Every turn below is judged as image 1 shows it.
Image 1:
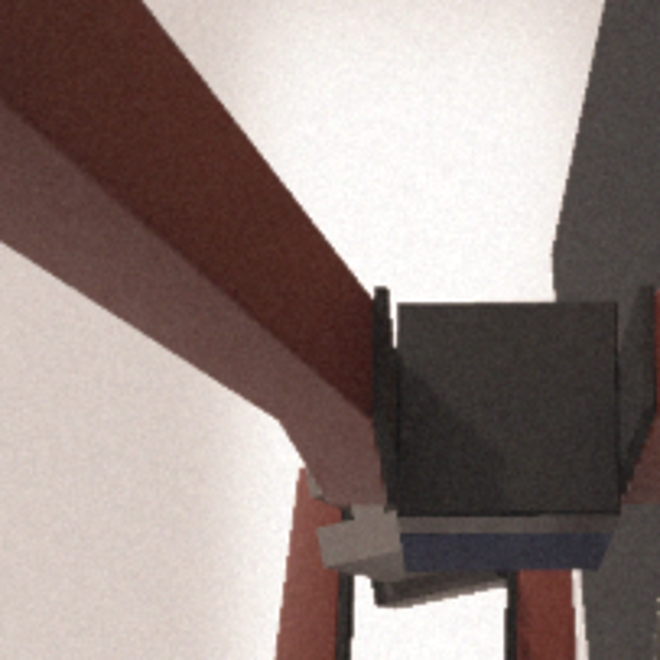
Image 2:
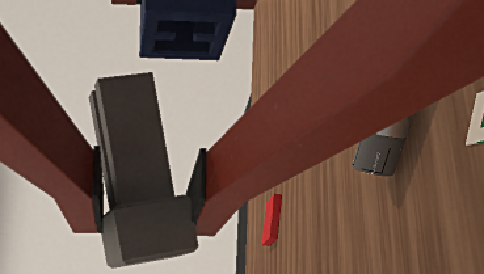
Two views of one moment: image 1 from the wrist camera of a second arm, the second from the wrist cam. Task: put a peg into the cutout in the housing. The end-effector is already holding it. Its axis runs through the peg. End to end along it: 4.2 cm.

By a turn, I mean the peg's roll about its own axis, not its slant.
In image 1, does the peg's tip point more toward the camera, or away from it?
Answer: toward

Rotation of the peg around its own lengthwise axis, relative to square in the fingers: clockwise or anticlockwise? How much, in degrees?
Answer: anticlockwise, 13 degrees

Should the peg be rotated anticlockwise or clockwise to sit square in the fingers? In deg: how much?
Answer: clockwise, 13 degrees
